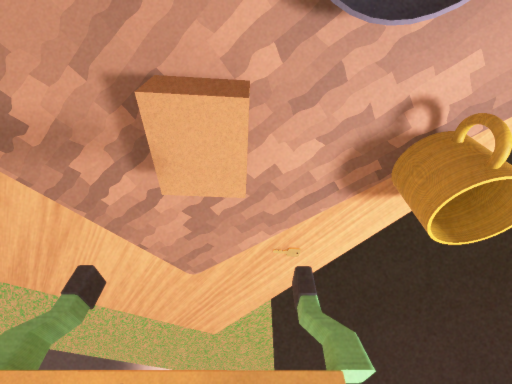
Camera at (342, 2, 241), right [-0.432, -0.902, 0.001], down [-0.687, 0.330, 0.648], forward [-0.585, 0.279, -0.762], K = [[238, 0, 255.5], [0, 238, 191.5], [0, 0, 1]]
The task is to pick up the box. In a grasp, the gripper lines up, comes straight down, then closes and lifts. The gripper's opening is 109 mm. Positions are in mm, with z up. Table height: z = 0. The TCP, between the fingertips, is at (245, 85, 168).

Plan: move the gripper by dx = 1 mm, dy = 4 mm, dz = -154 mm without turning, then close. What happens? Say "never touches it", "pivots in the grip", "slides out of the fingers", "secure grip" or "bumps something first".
bumps something first

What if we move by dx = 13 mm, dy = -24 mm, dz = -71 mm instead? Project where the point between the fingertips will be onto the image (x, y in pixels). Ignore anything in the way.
(232, 170)

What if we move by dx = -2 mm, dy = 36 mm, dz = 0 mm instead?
(150, 289)
